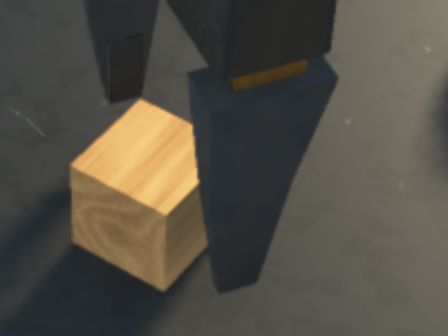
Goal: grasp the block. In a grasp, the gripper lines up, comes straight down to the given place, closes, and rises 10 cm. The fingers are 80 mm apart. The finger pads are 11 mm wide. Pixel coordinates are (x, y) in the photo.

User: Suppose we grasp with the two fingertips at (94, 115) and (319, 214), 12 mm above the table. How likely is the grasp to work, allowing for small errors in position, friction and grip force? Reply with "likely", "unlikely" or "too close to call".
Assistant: too close to call
